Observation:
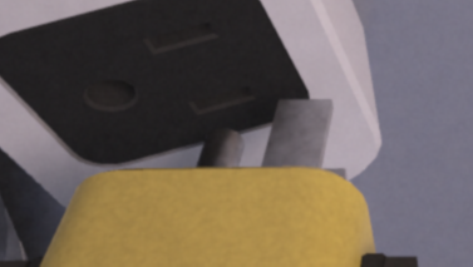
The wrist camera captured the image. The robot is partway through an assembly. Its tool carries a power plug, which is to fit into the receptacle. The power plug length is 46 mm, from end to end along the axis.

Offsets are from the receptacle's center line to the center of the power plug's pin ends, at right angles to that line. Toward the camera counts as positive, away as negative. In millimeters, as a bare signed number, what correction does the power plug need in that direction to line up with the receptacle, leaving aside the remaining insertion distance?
6
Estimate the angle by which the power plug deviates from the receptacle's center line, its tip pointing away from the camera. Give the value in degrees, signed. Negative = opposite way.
5
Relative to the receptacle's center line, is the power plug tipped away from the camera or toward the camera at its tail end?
Toward
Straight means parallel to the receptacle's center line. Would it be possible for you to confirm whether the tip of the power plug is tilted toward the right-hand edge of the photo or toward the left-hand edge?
It is tilted toward the right-hand edge.
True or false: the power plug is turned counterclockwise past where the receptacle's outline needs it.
False
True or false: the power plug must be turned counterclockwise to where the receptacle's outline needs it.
True
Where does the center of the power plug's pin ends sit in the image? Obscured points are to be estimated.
(273, 137)
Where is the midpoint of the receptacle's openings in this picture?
(160, 82)
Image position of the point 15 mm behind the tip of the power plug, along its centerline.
(246, 242)
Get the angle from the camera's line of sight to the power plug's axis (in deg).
51°
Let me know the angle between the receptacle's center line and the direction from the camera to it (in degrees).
51°
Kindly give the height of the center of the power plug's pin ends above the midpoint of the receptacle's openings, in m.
0.005 m
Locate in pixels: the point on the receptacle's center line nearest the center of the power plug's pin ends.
(158, 114)
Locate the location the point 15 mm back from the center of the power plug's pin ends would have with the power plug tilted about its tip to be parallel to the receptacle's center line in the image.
(280, 249)
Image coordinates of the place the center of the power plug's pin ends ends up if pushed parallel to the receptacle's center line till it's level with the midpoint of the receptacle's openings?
(271, 107)
